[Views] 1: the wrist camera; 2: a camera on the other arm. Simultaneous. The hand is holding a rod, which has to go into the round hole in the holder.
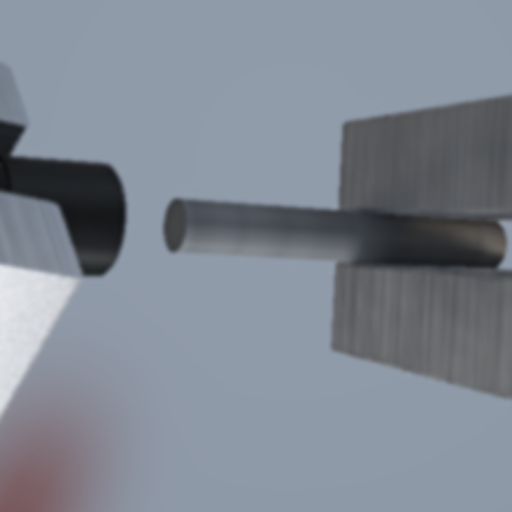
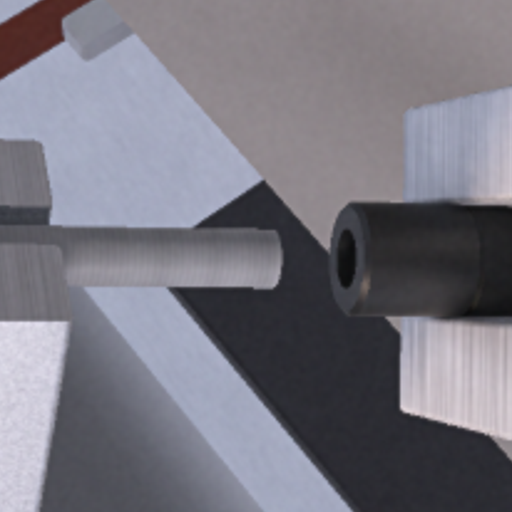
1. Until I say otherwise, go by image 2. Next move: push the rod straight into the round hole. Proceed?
Yes. It's lined up and straight, so slide it straight in.

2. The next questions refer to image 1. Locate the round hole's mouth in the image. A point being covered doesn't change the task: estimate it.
(106, 220)

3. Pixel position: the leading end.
(174, 225)

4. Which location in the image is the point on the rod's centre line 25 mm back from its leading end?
(449, 242)

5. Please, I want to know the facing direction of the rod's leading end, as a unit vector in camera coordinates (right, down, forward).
[-0.87, -0.08, -0.48]

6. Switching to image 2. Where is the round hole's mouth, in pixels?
(346, 258)

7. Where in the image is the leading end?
(273, 258)

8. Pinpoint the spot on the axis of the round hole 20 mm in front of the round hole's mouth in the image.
(70, 254)

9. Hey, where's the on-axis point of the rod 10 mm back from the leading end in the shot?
(134, 256)

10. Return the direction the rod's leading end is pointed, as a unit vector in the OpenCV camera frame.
[0.94, 0.02, 0.33]

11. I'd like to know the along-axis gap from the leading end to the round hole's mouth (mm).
5.5 mm

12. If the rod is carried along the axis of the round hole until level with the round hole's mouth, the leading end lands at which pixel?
(346, 259)

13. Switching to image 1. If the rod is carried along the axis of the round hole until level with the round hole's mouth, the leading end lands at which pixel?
(105, 221)
